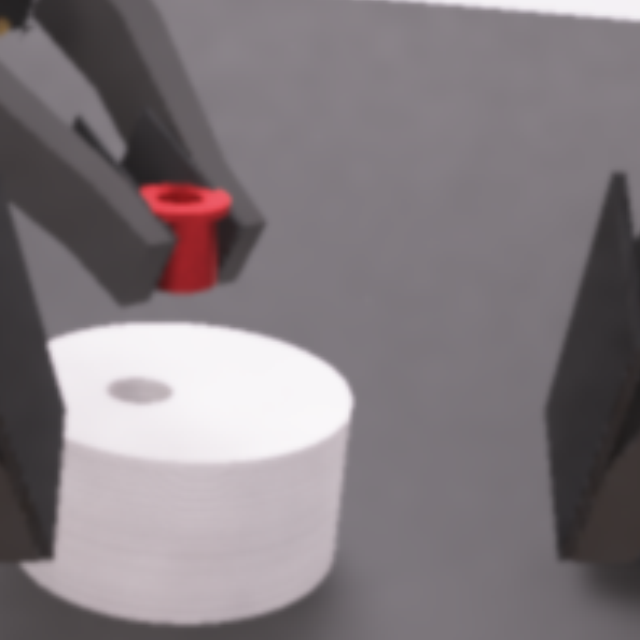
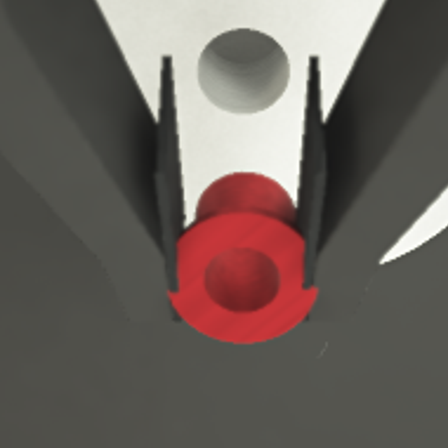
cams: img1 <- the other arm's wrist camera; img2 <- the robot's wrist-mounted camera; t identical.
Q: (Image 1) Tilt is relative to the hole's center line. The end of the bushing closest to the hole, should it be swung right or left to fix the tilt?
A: It should be swung left.

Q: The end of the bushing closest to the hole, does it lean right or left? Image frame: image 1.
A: It leans right.

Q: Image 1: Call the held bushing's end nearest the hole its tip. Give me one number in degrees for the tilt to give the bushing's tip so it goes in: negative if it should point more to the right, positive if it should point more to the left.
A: +3°

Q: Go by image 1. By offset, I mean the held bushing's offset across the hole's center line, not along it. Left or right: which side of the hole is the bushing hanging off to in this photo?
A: right

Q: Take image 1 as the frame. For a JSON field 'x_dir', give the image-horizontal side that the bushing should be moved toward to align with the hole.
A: left

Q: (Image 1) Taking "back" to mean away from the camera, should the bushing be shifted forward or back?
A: back
